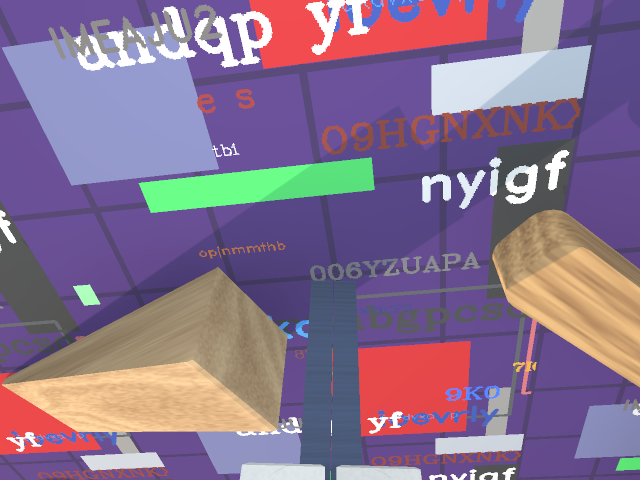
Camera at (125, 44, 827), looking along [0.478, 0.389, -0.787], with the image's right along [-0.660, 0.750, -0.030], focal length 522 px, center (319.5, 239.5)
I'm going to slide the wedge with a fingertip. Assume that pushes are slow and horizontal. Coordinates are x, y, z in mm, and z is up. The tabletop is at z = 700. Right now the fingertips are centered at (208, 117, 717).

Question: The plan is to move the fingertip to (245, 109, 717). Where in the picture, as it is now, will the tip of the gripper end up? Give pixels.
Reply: (236, 351)

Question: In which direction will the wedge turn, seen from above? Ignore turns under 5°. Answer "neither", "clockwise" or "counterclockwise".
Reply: neither

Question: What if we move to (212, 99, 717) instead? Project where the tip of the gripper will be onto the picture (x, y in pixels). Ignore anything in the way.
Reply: (276, 281)
